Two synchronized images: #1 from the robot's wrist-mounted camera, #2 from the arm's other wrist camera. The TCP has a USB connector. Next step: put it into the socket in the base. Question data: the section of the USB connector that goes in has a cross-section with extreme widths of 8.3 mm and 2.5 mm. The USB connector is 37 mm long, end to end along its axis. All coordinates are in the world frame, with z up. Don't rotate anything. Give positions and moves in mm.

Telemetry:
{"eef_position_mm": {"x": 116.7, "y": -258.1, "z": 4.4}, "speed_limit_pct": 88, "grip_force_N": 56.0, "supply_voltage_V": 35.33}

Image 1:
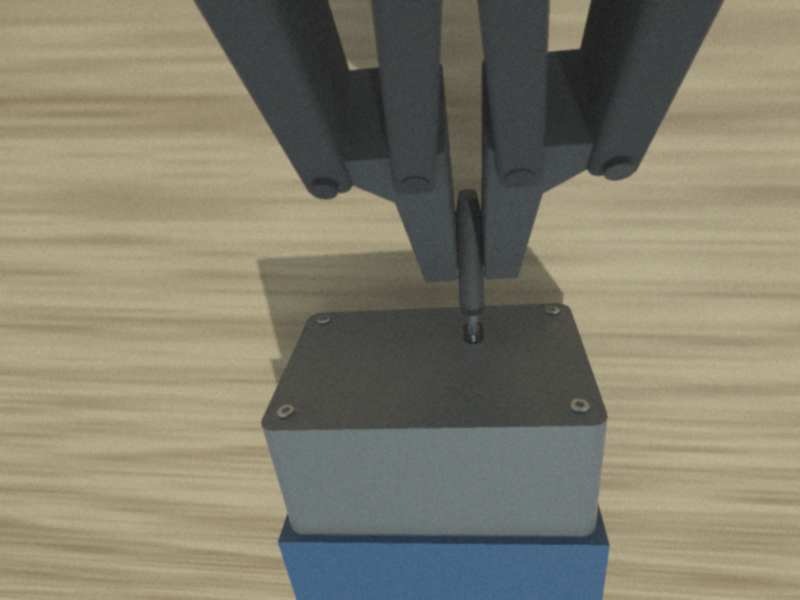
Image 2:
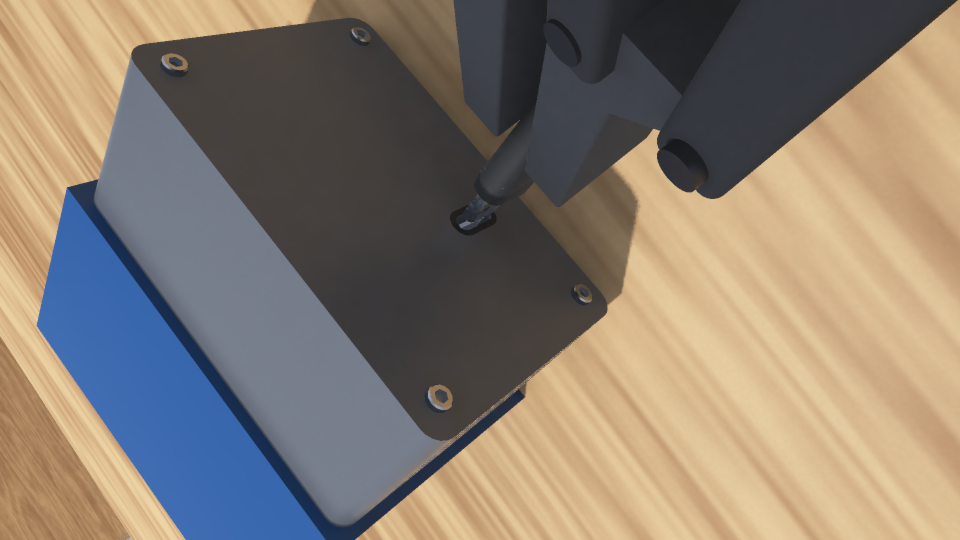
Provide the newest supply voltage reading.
35.33 V

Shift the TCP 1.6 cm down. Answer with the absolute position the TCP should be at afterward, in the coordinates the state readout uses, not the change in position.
{"x": 116.7, "y": -258.1, "z": -11.6}
